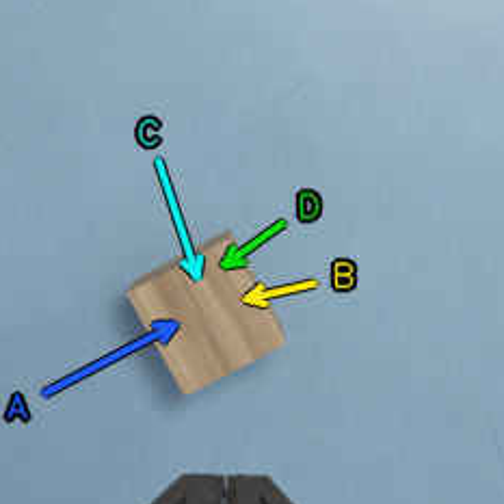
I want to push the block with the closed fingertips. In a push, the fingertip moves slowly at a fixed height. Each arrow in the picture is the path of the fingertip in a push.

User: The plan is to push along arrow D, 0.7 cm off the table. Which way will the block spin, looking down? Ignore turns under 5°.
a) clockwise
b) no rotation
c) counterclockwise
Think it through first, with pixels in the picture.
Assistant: The push goes from (282, 223) to (224, 265).
In the picture, it goes mostly left.
The center of mass is at (207, 310).
The push's line passes above the center of mass.
Pushing left, above the center of mass, turns it counterclockwise.
Answer: c
